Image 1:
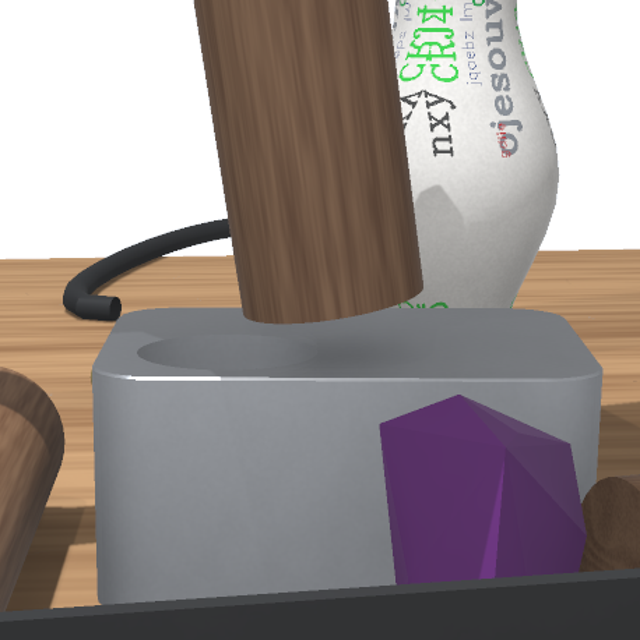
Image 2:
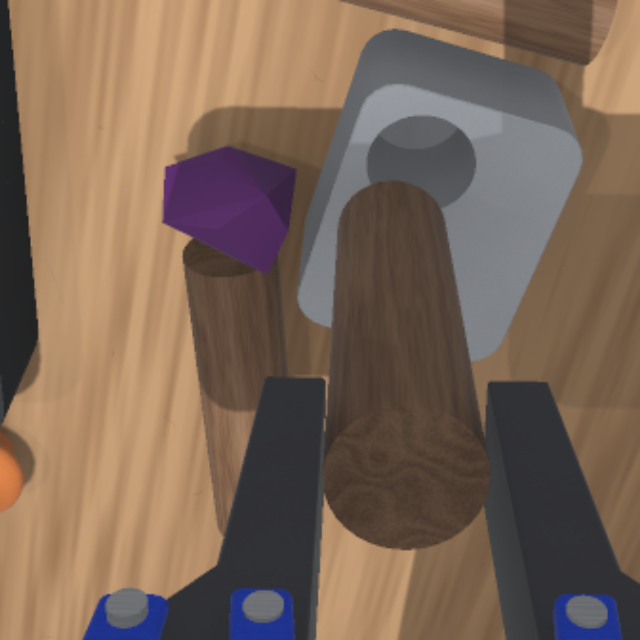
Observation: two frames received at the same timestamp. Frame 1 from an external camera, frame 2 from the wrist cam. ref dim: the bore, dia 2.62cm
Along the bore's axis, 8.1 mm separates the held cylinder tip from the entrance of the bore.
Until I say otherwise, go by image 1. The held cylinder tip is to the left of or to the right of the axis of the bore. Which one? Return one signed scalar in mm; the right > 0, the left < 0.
15.0
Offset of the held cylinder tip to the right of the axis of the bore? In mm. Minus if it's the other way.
15.0
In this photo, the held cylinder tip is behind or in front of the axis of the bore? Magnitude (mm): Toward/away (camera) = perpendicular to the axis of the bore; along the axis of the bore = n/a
in front, 2.8 mm
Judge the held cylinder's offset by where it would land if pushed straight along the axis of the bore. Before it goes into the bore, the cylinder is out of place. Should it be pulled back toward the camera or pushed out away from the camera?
Pushed out
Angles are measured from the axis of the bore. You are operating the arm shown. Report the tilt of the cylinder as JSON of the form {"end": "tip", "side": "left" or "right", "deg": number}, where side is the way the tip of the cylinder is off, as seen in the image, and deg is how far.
{"end": "tip", "side": "right", "deg": 9}
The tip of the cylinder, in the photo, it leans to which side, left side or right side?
right
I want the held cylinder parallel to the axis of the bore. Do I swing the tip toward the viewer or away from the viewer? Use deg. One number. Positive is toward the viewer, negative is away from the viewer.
2
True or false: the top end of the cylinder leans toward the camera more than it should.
True
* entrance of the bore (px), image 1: (227, 351)
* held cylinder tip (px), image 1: (332, 299)
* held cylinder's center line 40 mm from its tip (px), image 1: (291, 10)
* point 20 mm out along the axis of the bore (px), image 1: (227, 212)
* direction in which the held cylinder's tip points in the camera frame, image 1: [0.17, 0.93, 0.32]
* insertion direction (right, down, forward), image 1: [0.01, 0.96, 0.29]
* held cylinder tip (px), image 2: (391, 231)
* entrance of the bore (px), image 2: (421, 164)
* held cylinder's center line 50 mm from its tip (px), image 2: (397, 332)
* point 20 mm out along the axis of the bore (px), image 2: (424, 208)
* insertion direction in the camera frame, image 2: [0.01, -0.44, 0.90]
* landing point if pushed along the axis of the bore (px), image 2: (391, 214)
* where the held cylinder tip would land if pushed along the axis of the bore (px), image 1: (331, 355)
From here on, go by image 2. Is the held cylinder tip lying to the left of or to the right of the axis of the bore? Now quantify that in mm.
left, 7.9 mm
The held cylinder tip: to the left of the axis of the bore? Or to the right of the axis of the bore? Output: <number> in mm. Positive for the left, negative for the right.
7.9
